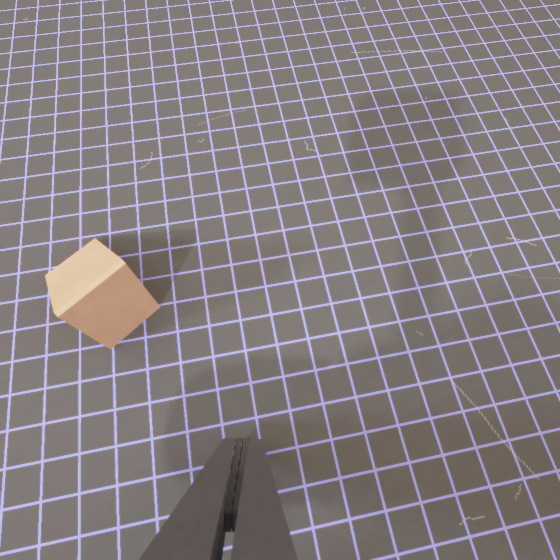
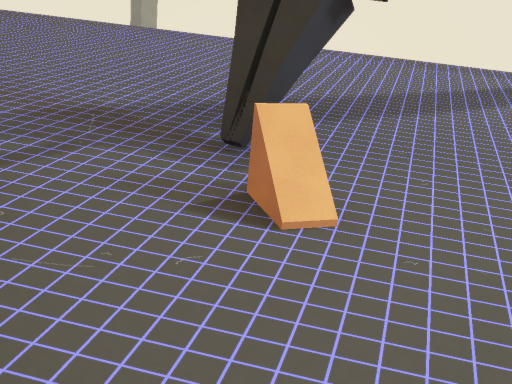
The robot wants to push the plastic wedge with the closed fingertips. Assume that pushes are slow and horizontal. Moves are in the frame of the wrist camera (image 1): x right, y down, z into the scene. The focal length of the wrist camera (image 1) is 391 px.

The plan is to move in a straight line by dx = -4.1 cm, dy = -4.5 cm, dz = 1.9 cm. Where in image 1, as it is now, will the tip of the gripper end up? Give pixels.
(140, 307)

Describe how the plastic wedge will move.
It slides, and turns counterclockwise by about 10° (seen from above).
